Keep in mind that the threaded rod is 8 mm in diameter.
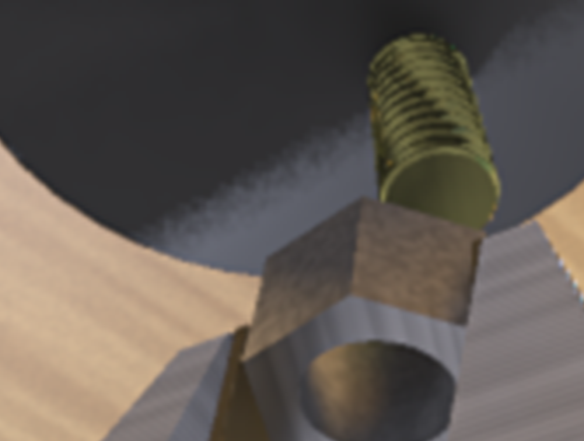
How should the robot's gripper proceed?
Swing the grasped hex nut's tail end 9° right and 3° closer to the camera, pivoting on its leading end. Move the grasped hex nut 4.0 mm right and 1.3 mm closer to the camera. Then push it straight on.

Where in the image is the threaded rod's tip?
[440, 200]

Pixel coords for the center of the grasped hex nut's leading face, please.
[387, 288]

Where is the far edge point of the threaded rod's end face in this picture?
[446, 248]

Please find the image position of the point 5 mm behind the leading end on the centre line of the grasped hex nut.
[381, 366]

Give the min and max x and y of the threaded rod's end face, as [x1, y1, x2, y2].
[380, 150, 499, 249]

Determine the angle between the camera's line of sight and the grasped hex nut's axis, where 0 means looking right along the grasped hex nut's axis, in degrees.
49°

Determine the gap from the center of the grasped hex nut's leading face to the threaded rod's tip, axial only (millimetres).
4.9 mm

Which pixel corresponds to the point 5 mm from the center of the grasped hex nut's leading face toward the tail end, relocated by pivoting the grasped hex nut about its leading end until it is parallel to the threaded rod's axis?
[394, 360]

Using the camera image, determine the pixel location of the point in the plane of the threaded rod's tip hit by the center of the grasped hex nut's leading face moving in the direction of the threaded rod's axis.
[381, 227]
